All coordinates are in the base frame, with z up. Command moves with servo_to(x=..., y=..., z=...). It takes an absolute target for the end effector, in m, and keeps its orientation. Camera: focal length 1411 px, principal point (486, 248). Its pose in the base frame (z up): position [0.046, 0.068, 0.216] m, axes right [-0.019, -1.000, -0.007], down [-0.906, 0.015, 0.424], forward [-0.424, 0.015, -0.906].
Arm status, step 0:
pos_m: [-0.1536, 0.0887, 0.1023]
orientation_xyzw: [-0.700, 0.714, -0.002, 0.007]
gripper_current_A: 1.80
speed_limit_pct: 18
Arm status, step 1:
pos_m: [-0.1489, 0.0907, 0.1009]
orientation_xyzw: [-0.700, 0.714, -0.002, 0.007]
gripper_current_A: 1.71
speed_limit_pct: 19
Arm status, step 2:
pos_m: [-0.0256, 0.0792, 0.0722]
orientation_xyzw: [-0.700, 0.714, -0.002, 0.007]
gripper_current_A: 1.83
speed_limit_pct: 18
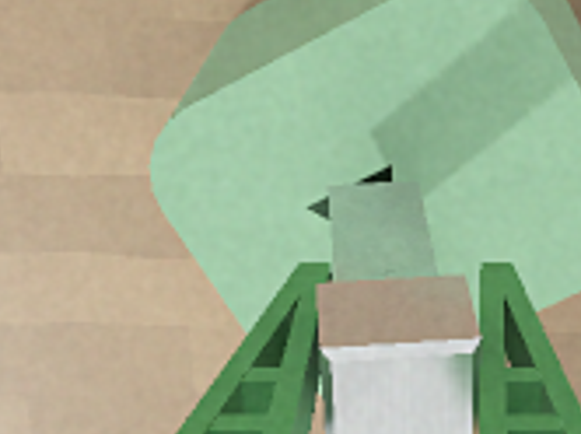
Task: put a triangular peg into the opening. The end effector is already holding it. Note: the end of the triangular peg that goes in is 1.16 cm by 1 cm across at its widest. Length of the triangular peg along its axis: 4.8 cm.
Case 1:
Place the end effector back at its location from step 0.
servo_to(x=-0.1536, y=0.0887, z=0.1023)

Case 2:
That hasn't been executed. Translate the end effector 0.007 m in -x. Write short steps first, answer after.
Now at [-0.0256, 0.0792, 0.0722]
Move by [-0.0070, 0.0000, 0.0000]
x: -0.0256 - 0.0070 = -0.0326
y: 0.0792 + 0.0000 = 0.0792
z: 0.0722 + 0.0000 = 0.0722
So: servo_to(x=-0.0326, y=0.0792, z=0.0722)

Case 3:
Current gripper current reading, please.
1.83 A

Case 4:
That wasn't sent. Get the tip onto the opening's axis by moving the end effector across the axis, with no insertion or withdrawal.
servo_to(x=-0.0280, y=0.0812, z=0.0722)
